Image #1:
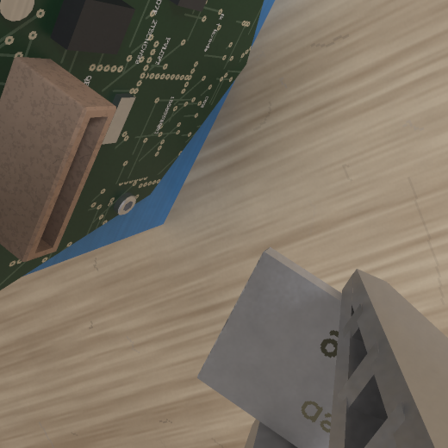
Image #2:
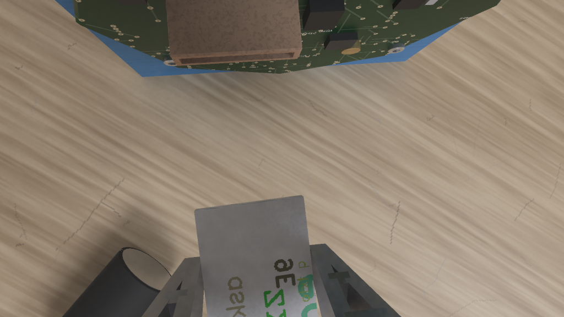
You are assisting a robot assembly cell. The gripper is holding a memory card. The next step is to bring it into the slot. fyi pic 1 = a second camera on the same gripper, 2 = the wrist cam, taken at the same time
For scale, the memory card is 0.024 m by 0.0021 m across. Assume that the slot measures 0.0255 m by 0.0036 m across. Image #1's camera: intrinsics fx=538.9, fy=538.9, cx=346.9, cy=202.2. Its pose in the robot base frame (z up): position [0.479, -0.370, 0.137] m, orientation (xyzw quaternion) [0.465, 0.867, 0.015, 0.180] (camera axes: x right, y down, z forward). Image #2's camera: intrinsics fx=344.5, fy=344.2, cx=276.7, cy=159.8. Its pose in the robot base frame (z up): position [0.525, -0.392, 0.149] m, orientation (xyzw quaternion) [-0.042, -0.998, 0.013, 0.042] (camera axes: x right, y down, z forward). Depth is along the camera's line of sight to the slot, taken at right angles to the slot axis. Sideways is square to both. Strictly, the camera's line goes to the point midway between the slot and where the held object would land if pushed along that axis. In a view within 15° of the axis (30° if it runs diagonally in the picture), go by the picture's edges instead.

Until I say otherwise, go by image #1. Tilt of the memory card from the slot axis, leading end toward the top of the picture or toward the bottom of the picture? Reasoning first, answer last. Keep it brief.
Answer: Leading end at (231, 314)
10 mm back along its center line: (288, 352)
If it were straight, that would be at (286, 356)
The difference has a component of 4.4 px toward the top of the picture
At about 7.3 px/mm, that's 4.4 / 7.3 = 0.6 mm
Its back end leans asin(0.6 / 10) = 3° that way, so its leading end points toward the bottom of the picture
Final answer: down

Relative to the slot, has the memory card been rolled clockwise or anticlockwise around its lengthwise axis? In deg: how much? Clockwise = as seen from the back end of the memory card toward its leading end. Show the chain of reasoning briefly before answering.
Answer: Across its leading end, its midline runs from (199, 373) to (266, 248)
Matched to the slot, that would run from (199, 374) to (266, 248)
So it's rolled about 0°
Final answer: 0°
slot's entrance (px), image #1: (70, 187)
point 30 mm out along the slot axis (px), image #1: (220, 302)
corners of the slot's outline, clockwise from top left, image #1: (90, 117), (108, 116), (52, 247), (34, 253)
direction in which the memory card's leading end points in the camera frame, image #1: [-0.84, -0.53, 0.11]
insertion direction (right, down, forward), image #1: [-0.81, -0.57, 0.14]
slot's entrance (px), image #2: (237, 58)
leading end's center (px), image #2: (249, 202)
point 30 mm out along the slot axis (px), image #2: (248, 191)
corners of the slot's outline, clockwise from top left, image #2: (178, 58), (294, 52), (292, 57), (181, 63)
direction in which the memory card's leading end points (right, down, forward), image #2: [-0.12, -0.99, -0.03]
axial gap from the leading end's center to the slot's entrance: 32.5 mm
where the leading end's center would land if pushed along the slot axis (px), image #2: (237, 57)
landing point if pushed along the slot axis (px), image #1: (66, 188)
